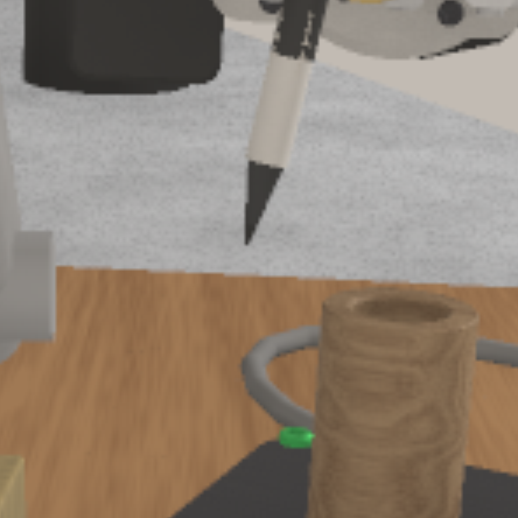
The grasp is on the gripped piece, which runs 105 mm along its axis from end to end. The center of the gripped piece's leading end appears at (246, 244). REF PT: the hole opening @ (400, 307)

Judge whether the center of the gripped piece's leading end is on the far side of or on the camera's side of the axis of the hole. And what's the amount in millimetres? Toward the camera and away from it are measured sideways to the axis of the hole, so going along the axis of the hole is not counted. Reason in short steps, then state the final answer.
Bottom at (246, 244), hole at (400, 307)
Gap along the axis ≈ 3.6 mm
Pushed straight in, it lands at (245, 266)
Its miss has a component of 31.1 px away from the camera
Scale that way ≈ 1.64 px/mm
Offset = 31.1 / 1.64 = 19.0 mm
Final answer: 19.0 mm to the far side
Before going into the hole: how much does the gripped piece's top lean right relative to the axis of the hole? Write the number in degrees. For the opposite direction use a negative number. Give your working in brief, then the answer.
Bottom at (246, 244)
30 mm back along its center line: (289, 65)
If it were straight, that would be at (256, 62)
The difference has a component of 32.4 px right
At about 6.23 px/mm, that's 32.4 / 6.23 = 5.2 mm
Its top leans asin(5.2 / 30) = 10° that way, so its bottom points left
Final answer: 10
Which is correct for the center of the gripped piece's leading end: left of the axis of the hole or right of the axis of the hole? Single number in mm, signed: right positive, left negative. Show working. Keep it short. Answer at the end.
Bottom at (246, 244), hole at (400, 307)
Gap along the axis ≈ 3.6 mm
Pushed straight in, it lands at (245, 266)
Its miss has a component of 157.8 px left
Scale that way ≈ 6.27 px/mm
Offset = 157.8 / 6.27 = 25.2 mm
Final answer: -25.2
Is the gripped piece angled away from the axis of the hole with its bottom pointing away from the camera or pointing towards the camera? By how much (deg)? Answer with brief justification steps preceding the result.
If it were straight, the gripped piece would be seen about 76° from end-on
It's seen about 82° from end-on
Its top leans 82 - 76 = 6° away from the camera, so its bottom points towards the camera
Final answer: 6° towards
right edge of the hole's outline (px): (448, 311)
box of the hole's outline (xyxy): [352, 294, 448, 321]
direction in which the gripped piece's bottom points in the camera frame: [-0.22, 0.95, 0.22]
